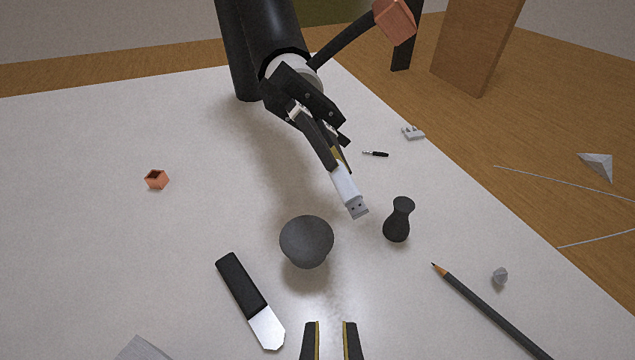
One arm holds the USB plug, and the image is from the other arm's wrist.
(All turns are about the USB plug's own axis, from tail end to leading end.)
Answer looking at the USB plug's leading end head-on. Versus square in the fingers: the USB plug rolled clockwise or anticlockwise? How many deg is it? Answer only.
21 degrees clockwise

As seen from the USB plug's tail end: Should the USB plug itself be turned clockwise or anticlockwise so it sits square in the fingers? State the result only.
clockwise

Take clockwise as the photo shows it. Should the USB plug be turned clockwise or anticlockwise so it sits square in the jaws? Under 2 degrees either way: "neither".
anticlockwise

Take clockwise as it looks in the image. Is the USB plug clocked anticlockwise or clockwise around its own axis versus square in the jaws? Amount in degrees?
21 degrees clockwise
